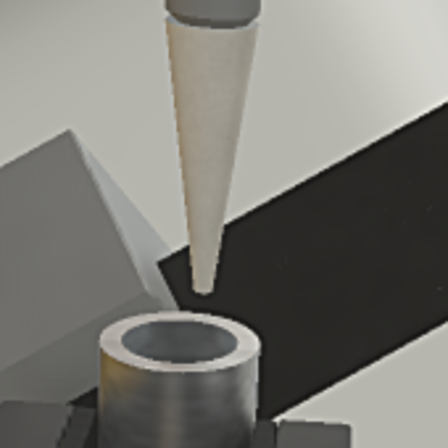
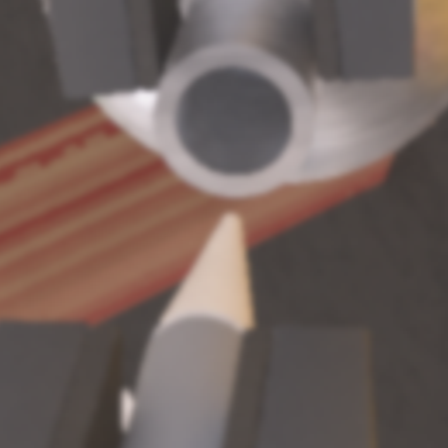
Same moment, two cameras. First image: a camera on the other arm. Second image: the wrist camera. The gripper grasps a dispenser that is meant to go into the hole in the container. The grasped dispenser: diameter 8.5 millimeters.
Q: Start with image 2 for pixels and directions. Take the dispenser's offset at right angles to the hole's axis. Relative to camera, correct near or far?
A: Near
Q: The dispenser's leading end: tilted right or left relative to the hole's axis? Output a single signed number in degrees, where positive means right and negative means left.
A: 0
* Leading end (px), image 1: (203, 290)
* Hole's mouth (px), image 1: (180, 340)
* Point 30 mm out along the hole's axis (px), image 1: (189, 15)
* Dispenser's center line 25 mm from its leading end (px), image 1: (211, 34)
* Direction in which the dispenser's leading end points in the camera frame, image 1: [-0.09, 0.93, 0.37]
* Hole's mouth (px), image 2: (233, 121)
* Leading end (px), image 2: (231, 222)
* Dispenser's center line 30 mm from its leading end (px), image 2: (197, 381)
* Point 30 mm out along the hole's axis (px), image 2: (199, 264)
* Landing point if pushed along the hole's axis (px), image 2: (233, 215)
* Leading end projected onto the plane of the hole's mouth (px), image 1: (202, 306)
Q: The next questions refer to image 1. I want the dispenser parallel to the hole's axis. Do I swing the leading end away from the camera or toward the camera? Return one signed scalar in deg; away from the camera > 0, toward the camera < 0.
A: 0
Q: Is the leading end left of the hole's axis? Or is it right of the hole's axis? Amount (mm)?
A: Right, 2.0 mm
